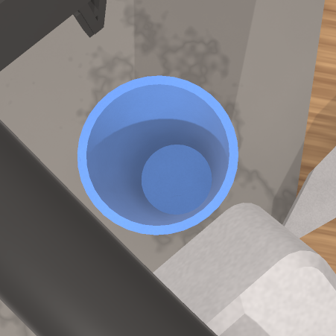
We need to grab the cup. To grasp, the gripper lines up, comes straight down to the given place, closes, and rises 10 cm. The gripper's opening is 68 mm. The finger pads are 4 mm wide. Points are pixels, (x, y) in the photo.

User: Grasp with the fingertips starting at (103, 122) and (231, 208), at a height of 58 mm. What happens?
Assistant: It's held firmly, and lifts cleanly.
